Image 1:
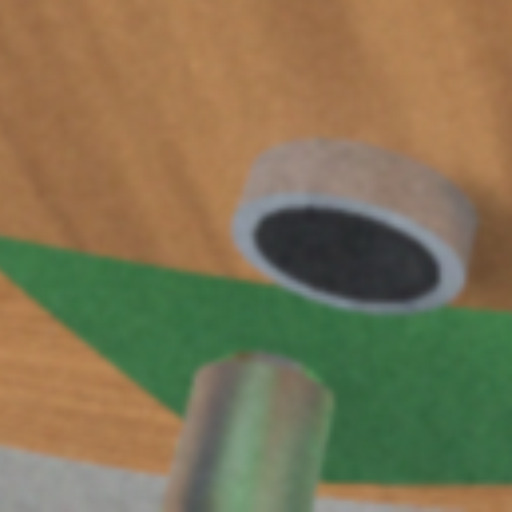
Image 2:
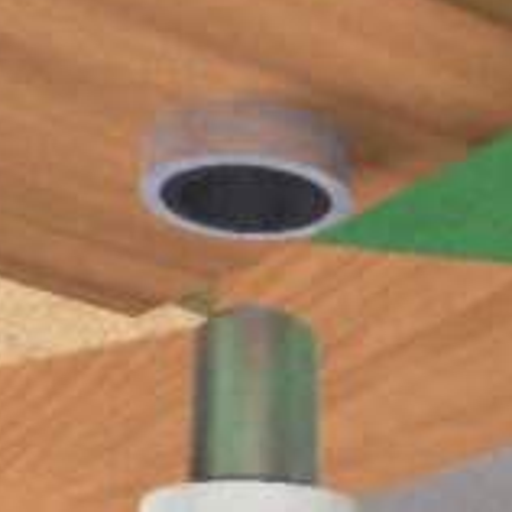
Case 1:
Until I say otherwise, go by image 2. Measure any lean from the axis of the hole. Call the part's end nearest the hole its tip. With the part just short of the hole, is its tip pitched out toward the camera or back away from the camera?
Back away from the camera
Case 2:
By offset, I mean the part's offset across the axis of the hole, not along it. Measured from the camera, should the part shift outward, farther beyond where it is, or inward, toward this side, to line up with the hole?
Inward
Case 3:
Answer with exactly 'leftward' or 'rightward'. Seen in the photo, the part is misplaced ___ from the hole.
rightward
